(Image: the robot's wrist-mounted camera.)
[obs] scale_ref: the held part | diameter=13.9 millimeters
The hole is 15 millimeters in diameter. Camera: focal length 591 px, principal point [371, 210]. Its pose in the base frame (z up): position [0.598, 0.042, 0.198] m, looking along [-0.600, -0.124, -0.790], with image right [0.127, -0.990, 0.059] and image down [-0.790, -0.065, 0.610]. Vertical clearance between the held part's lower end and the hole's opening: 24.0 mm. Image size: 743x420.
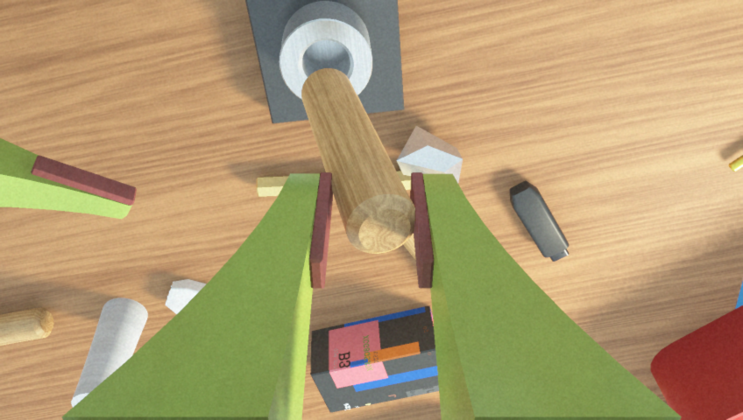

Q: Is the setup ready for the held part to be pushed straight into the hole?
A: Not yet. Swing the held part's tail end 10 deg left and 2 deg farther from the camera, pivoting on its leading end. Shift the held part 3.5 mm farther from the camera. Then push it straight in.
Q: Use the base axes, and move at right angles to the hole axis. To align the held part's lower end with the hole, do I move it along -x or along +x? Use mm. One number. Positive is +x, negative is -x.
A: -3.4
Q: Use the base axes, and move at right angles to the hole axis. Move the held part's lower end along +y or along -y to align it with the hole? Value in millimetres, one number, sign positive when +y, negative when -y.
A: -0.4
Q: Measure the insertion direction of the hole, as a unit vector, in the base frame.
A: [0.00, 0.00, -1.00]
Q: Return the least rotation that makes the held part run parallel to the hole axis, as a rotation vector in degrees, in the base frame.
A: [-10, -3, 0]
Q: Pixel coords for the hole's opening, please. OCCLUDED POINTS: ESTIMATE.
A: [326, 65]
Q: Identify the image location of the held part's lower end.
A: [325, 89]
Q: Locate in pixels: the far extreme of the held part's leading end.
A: [325, 106]
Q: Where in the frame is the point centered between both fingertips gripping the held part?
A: [371, 184]
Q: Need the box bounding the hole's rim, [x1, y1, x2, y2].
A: [301, 41, 350, 87]
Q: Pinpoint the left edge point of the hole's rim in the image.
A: [301, 64]
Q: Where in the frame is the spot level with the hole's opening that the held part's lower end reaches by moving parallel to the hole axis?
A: [325, 54]
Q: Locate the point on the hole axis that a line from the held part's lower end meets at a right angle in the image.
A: [326, 101]
